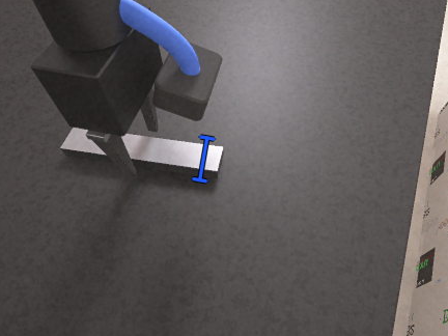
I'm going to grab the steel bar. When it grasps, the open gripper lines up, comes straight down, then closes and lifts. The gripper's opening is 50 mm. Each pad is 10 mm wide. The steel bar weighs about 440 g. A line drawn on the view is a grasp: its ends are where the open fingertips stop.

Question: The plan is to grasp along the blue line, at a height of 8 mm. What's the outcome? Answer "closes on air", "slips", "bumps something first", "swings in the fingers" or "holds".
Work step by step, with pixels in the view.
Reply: Open fingertips: (199, 180) and (207, 137)
Way in: clear.
The fingers overlap it by 5 mm from their tips.
Width at the pads: 28 mm
Once gripped, the pads press on it head-on.
Weight: about 440 g
Center of mass: (143, 151), 60 mm horizontally from the middle of where it's gripped
That's more twist than the pads can resist.
Answer: swings in the fingers
